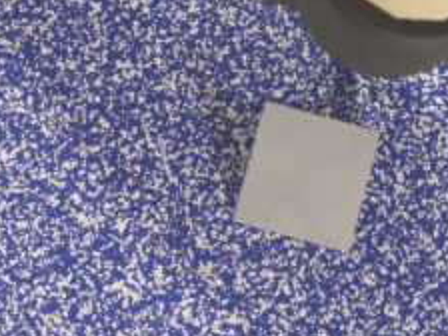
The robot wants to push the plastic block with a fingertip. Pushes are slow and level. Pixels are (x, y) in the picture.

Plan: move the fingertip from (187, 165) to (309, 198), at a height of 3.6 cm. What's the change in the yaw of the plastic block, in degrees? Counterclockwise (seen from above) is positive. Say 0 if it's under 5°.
28
